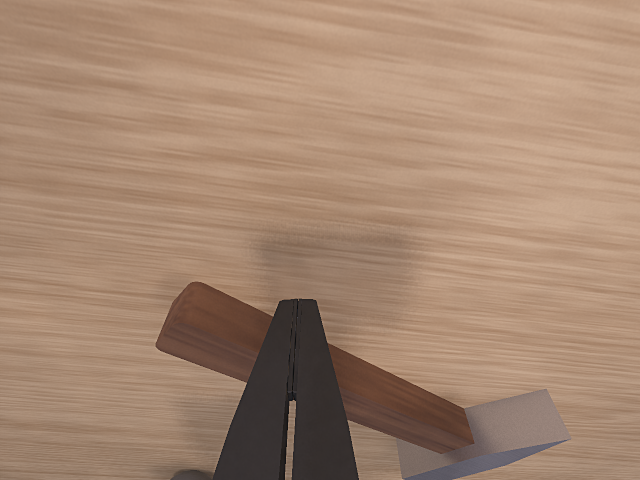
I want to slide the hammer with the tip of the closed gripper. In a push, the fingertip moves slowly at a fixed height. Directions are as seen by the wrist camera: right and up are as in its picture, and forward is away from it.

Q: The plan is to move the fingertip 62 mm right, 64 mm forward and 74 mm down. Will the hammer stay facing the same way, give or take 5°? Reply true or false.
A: false

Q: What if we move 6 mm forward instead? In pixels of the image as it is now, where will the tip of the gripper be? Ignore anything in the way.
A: (299, 299)

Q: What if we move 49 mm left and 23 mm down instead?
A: (155, 369)

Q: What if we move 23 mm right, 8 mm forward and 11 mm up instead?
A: (363, 269)

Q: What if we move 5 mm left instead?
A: (282, 303)

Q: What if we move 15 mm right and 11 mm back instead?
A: (345, 309)
